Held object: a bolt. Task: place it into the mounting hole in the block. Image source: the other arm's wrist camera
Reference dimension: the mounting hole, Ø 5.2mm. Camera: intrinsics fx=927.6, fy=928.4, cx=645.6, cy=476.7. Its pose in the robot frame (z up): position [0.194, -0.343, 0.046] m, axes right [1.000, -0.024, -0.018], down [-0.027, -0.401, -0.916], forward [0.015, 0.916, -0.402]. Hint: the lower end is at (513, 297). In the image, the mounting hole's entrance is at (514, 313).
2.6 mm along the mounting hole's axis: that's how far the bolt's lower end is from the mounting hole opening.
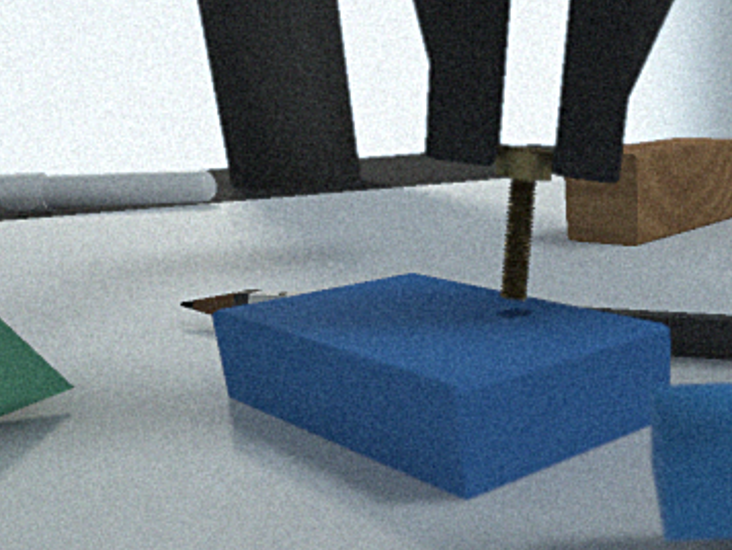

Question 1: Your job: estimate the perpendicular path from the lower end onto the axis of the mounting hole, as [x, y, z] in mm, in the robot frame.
[-0.2, 1.2, 0.0]
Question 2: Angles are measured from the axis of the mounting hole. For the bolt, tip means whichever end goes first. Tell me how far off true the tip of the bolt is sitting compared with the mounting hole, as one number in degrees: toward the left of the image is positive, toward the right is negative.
9.1°
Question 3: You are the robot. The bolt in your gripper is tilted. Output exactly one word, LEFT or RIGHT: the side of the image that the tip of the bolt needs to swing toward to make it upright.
RIGHT
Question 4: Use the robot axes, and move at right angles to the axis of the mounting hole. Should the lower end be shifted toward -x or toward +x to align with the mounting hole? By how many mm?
-x, 0.2 mm
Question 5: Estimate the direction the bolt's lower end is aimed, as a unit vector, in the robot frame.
[-0.16, -0.02, -0.99]
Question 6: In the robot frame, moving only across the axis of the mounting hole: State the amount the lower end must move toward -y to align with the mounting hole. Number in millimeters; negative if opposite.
-1.2
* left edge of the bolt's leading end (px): (499, 296)
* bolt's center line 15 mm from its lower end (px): (522, 189)
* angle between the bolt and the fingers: 0.0°
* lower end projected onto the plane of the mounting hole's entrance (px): (514, 315)
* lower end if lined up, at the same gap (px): (512, 295)
